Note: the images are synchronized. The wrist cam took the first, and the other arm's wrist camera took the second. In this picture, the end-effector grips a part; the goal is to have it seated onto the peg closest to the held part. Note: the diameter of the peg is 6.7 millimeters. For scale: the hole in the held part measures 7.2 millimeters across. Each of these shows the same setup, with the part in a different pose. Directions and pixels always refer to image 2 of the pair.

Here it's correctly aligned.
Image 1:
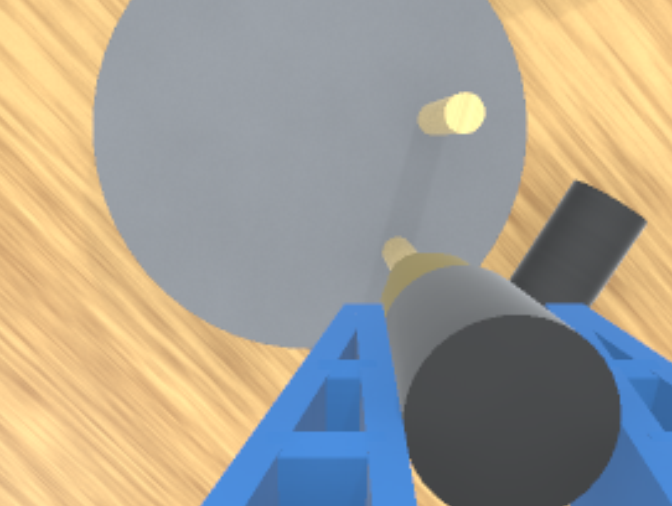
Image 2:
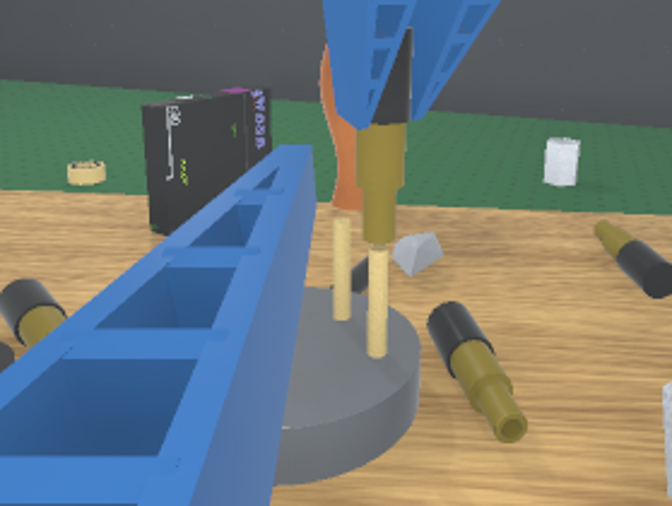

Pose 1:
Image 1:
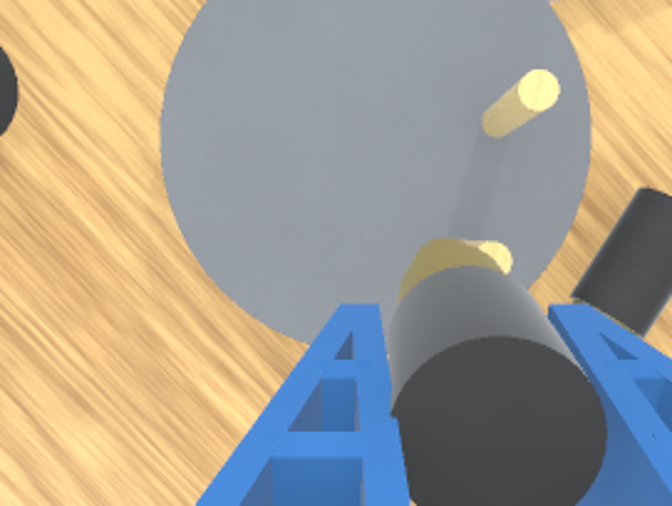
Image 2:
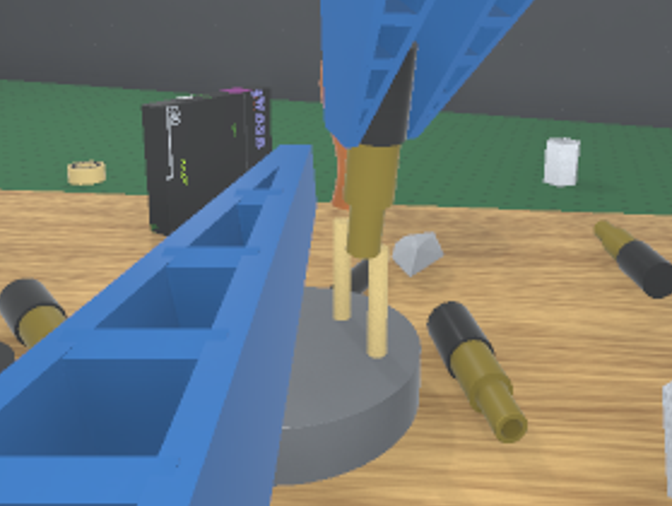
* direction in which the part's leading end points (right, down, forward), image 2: [-0.11, 0.91, 0.39]
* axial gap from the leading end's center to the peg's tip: 1.7 mm

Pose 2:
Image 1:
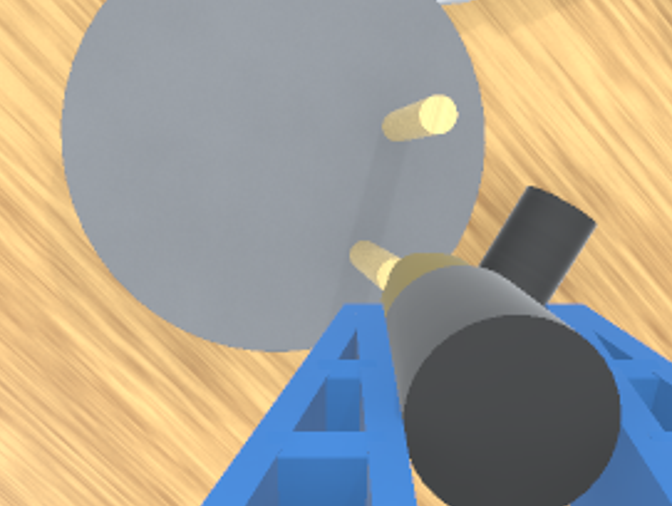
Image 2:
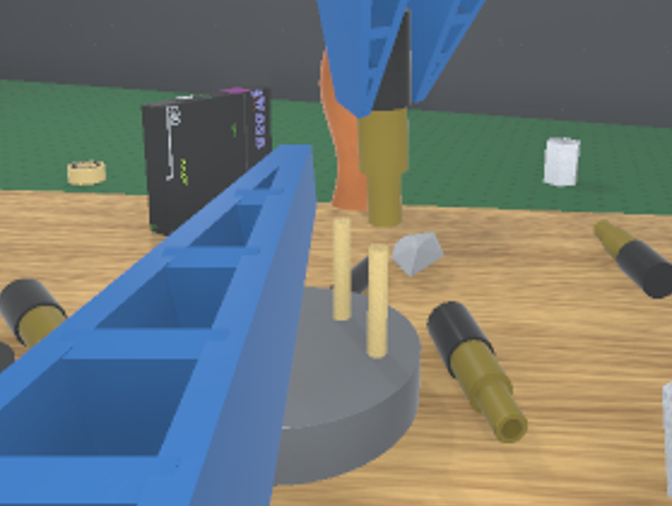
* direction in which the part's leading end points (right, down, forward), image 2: [0.02, 0.94, 0.34]
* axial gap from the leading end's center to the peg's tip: 9.0 mm
